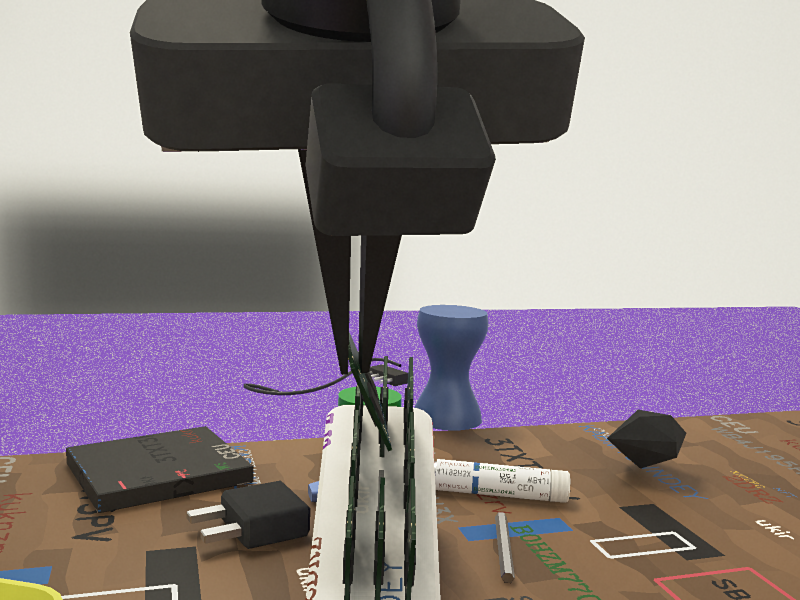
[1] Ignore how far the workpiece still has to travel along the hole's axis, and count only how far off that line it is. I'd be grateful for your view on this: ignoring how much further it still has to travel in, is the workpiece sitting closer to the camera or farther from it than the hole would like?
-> closer
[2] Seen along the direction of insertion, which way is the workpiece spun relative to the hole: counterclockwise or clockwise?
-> It's spun counterclockwise.
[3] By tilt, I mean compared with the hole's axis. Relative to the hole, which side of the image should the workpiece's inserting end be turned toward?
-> Left
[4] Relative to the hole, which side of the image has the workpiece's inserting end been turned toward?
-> Right
